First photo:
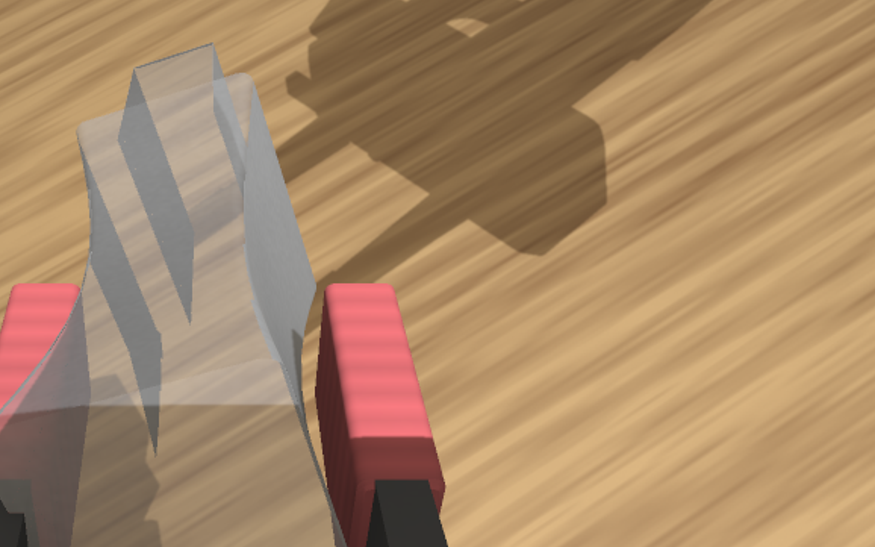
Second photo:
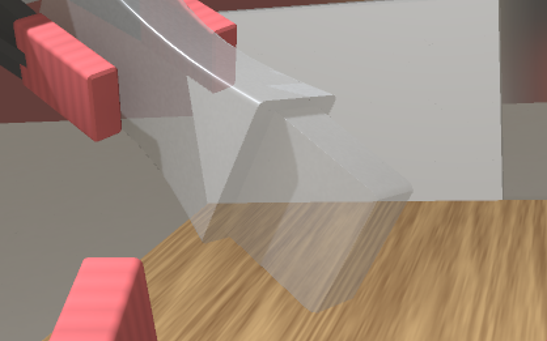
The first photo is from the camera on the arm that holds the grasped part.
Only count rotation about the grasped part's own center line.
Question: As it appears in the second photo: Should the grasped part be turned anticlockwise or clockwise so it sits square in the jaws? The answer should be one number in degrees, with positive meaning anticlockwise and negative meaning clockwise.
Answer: 18
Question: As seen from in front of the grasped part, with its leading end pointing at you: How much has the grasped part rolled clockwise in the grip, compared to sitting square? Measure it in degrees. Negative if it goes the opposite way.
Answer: 18
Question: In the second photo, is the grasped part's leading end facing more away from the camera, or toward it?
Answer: Toward
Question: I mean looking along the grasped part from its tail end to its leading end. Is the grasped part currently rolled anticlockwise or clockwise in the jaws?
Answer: Anticlockwise
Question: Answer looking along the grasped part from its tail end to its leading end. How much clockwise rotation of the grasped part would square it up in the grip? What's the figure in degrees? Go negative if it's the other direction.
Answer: 18
